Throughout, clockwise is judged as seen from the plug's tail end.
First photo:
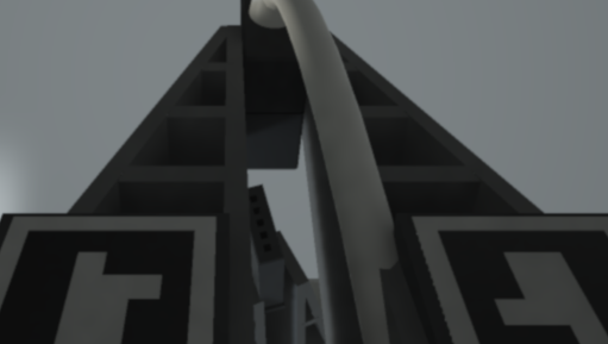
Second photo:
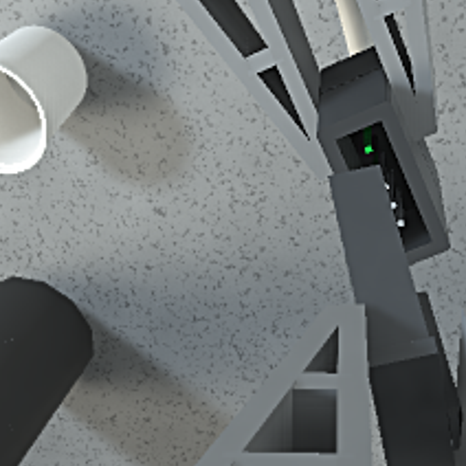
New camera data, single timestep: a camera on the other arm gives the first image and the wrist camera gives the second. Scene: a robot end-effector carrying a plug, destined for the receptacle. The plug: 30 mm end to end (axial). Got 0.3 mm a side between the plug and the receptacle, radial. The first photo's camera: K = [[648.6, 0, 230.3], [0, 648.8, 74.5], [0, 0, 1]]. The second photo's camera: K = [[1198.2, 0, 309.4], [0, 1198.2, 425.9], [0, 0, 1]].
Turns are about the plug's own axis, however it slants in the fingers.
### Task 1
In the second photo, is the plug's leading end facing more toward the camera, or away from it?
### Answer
Away
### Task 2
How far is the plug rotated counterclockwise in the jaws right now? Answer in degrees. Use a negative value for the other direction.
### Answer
11
